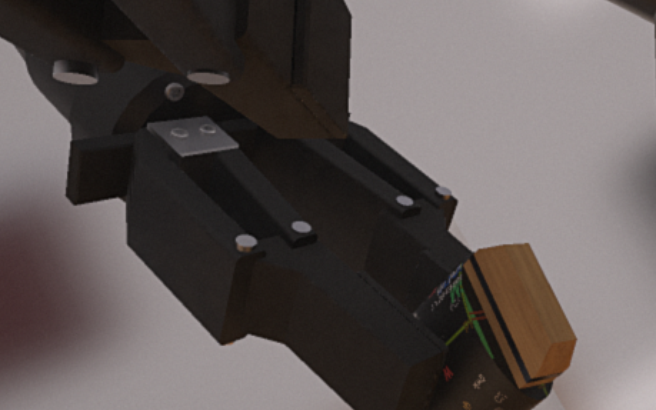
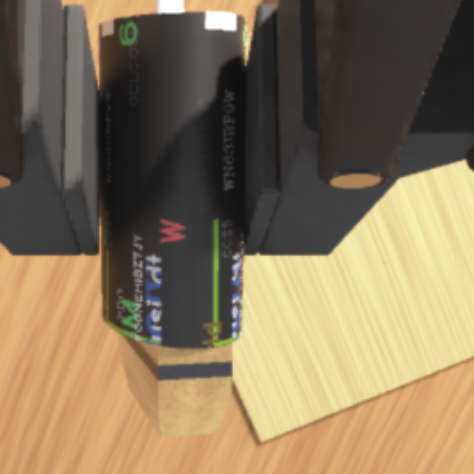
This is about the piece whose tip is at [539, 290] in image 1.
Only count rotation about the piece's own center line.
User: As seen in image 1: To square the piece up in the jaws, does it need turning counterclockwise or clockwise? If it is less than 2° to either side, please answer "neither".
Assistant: counterclockwise

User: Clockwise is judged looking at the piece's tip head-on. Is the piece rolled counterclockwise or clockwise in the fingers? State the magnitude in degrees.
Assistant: 12.2° clockwise
